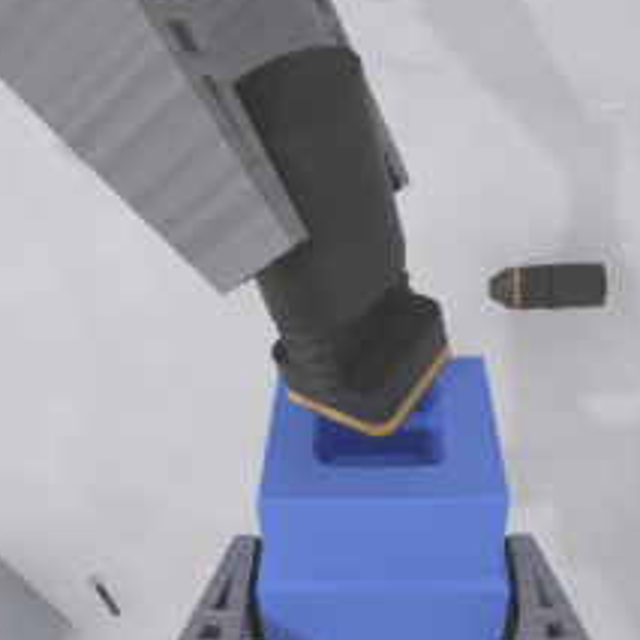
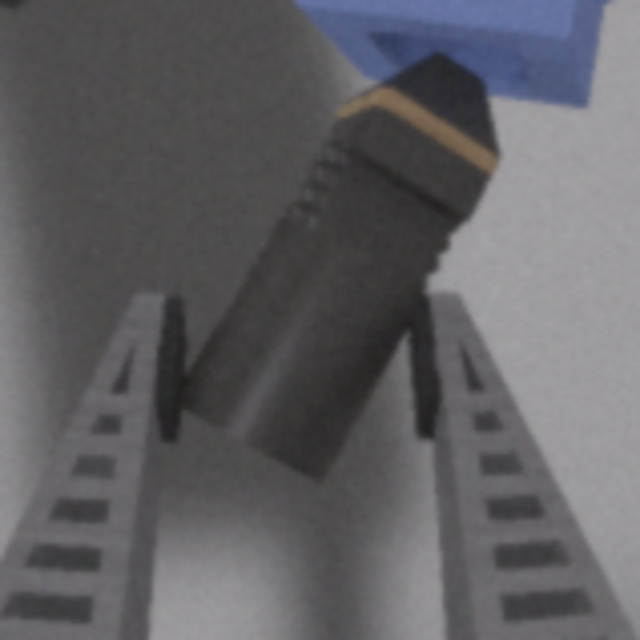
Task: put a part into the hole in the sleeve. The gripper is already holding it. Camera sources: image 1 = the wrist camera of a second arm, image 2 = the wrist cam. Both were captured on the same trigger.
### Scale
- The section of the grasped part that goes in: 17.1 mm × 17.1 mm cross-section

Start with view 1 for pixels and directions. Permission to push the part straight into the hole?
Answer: Not yet. Swing the part's tail end 11.1° right and 12.8° away from the camera, pivoting on its tip. Turn it 35.2° counterclockwise, as seen from its tail end. Then guide it straight in.
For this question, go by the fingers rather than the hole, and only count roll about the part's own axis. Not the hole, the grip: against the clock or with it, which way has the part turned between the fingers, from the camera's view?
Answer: with
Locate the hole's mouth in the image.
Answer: x=382, y=421
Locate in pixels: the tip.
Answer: x=382, y=413
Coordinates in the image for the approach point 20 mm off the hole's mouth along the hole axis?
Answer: x=381, y=299
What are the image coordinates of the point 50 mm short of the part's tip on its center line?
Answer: x=284, y=107
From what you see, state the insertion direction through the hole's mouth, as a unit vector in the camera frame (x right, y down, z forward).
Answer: [0.02, 0.86, 0.51]
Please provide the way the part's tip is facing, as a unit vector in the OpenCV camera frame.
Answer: [0.21, 0.71, 0.67]
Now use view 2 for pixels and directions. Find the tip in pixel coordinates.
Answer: x=451, y=71
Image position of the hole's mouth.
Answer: x=453, y=61
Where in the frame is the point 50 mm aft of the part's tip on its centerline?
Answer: x=254, y=432
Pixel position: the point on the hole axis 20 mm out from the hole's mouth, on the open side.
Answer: x=420, y=217
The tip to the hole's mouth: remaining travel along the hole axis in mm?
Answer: 1.3 mm
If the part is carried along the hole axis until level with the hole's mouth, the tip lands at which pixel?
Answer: x=453, y=61
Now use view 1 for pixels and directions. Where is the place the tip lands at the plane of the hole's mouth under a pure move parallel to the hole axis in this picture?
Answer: x=382, y=420
